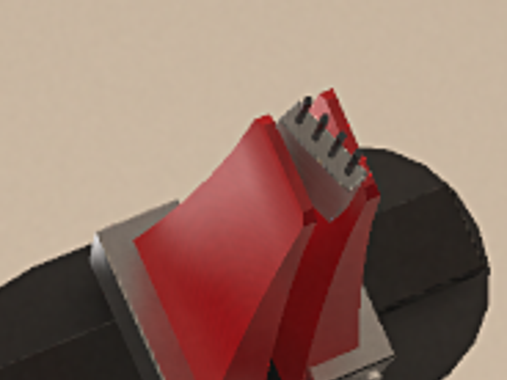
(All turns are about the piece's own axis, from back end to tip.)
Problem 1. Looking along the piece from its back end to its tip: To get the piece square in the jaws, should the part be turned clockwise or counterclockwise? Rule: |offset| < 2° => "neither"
counterclockwise
